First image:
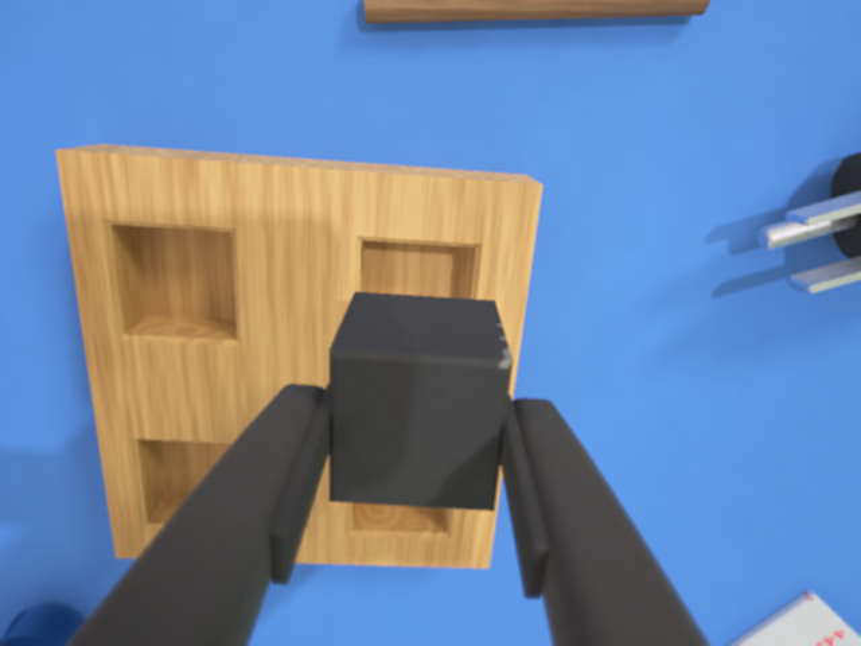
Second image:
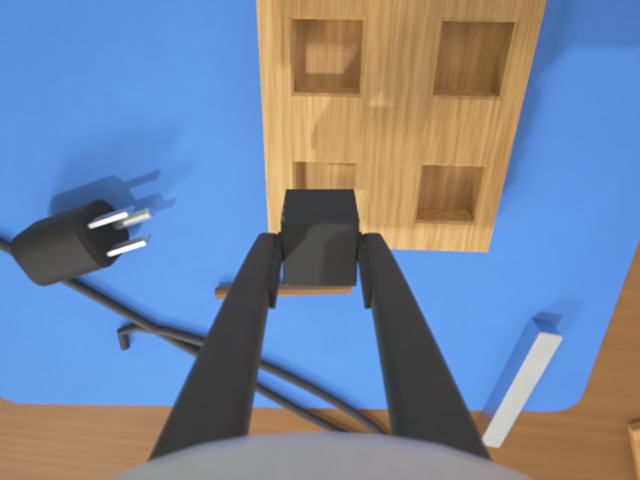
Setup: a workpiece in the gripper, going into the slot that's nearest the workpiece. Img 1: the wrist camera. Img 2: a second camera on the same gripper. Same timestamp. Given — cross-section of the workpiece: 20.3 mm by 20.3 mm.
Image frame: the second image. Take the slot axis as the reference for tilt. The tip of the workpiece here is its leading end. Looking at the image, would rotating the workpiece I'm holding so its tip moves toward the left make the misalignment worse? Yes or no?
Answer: Yes
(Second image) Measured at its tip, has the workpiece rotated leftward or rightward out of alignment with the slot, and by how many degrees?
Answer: Leftward, 3°
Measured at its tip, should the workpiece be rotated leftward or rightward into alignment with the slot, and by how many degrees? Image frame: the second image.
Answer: Rightward, 3°
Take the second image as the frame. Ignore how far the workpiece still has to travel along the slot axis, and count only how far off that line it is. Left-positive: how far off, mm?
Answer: 0.7 mm
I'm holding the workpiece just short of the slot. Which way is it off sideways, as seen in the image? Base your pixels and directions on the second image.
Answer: Left.
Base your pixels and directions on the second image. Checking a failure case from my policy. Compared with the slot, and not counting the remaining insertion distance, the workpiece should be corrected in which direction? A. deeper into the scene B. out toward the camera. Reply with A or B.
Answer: A
